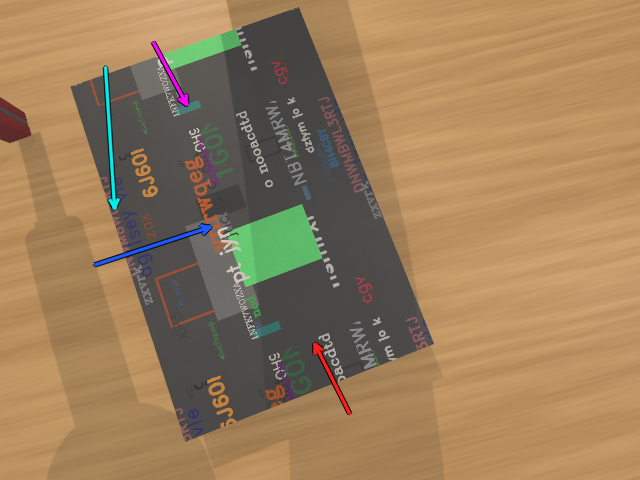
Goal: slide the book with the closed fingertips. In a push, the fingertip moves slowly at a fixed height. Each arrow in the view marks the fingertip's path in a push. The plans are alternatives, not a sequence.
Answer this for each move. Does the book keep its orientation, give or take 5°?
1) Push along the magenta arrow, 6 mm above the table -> Yes
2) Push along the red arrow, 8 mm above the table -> Yes
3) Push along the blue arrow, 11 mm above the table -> Yes
